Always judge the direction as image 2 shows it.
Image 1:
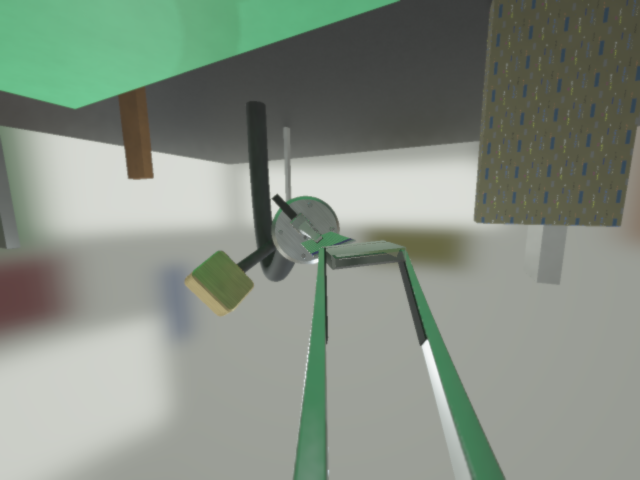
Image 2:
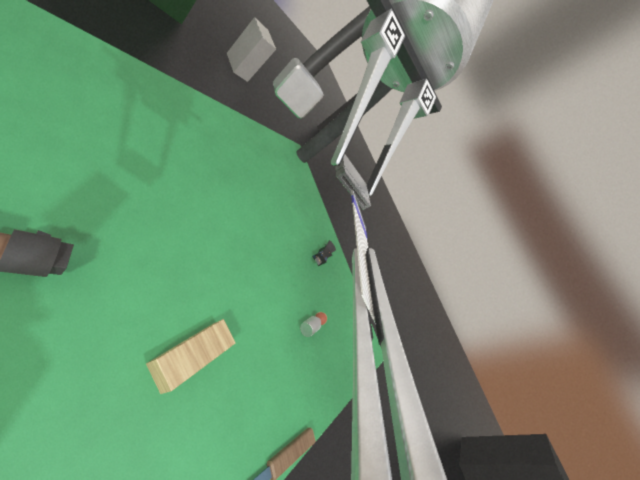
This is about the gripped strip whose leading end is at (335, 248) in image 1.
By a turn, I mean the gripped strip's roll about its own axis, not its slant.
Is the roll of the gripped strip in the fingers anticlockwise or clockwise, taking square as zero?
anticlockwise
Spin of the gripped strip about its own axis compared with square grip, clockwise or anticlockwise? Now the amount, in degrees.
anticlockwise, 23 degrees
